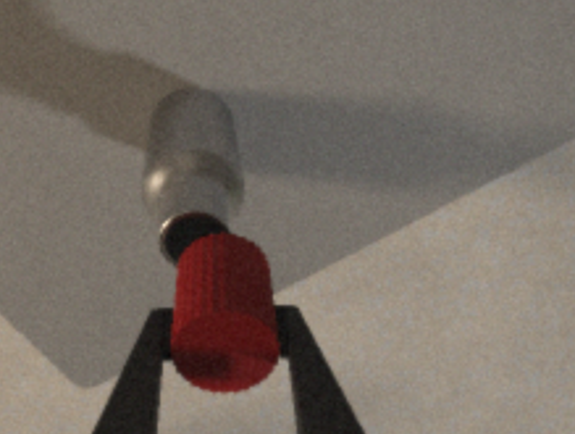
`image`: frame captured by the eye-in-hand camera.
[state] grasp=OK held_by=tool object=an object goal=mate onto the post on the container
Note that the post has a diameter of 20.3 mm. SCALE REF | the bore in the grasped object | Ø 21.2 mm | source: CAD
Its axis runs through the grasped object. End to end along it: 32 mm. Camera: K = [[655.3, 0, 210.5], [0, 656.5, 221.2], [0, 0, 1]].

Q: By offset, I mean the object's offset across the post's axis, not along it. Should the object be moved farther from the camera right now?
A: No
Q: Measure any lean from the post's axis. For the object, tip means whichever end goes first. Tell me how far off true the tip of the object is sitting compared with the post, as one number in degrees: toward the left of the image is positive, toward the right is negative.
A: -2.2°
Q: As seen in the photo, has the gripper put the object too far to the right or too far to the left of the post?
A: It has put it too far to the right.
